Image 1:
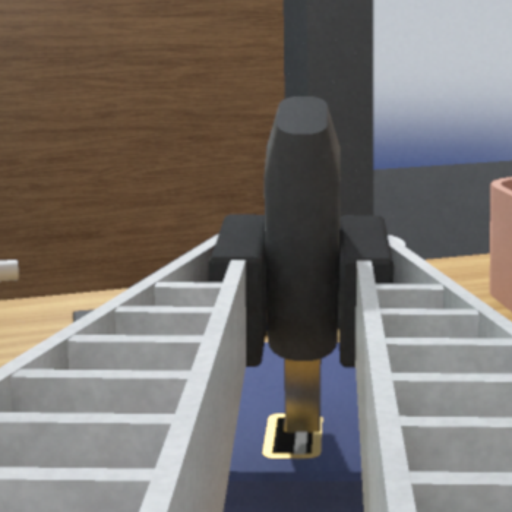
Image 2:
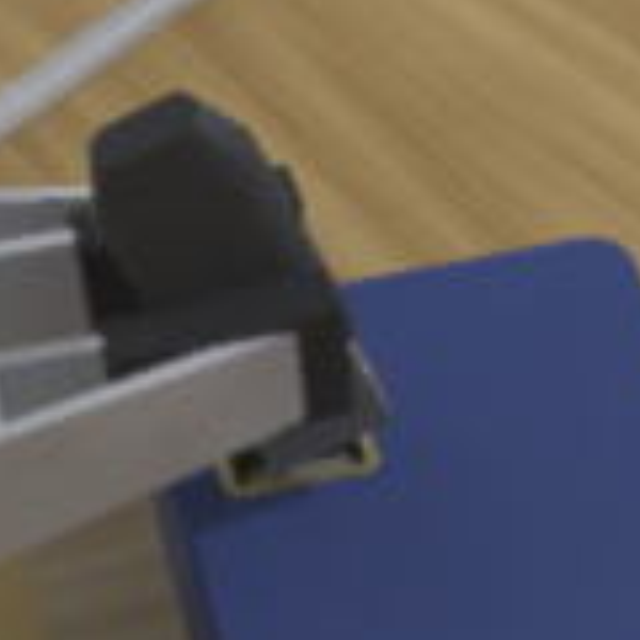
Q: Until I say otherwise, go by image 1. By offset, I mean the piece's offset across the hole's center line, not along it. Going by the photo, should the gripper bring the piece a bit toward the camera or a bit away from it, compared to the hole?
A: A bit toward the camera, 2.8 mm.
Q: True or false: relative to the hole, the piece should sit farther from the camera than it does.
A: False
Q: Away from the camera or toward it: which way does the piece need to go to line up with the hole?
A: toward
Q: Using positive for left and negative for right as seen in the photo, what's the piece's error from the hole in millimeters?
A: -1.3 mm
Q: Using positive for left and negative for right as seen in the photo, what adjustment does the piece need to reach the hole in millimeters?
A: +1.3 mm
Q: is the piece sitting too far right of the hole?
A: yes
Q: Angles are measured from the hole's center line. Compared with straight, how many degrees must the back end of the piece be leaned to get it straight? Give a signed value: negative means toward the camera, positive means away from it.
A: +20°
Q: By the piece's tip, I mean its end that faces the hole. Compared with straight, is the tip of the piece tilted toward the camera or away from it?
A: The tip is tilted 20° away from the camera.
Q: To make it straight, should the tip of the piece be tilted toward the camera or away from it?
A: The tip should be tilted 20° toward the camera.
